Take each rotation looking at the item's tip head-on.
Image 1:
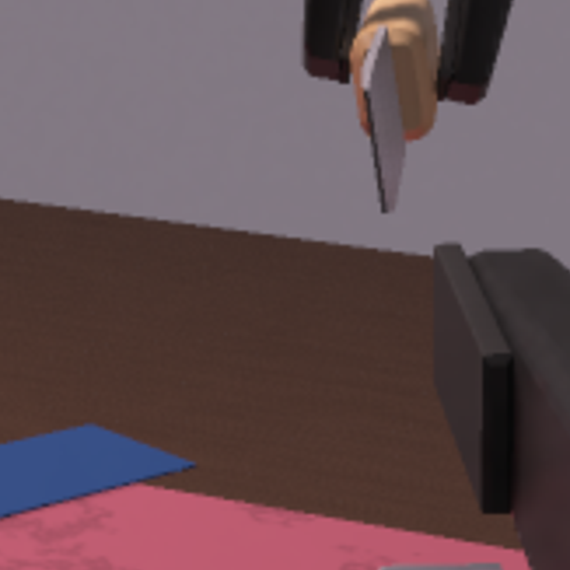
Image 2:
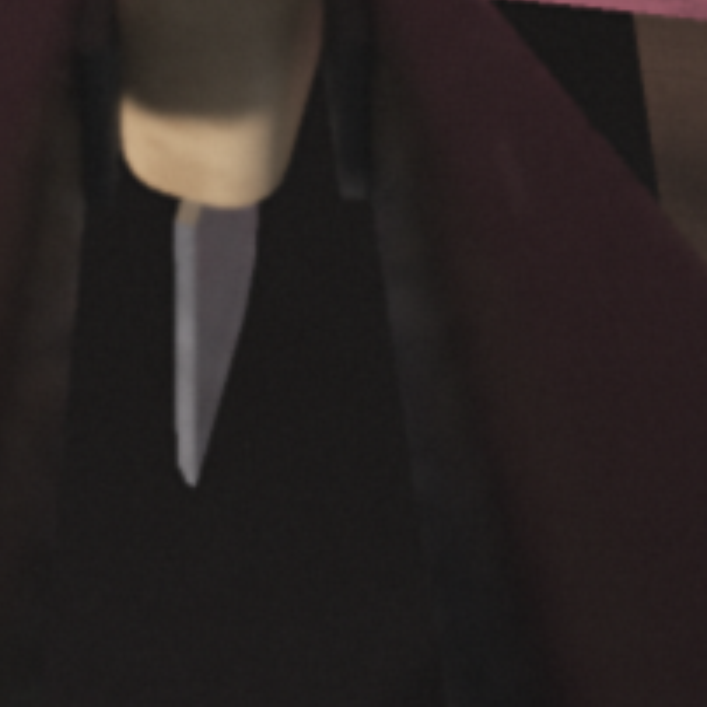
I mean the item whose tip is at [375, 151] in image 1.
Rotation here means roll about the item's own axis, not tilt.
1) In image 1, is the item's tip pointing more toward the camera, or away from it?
toward
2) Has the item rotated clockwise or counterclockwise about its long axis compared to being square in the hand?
counterclockwise
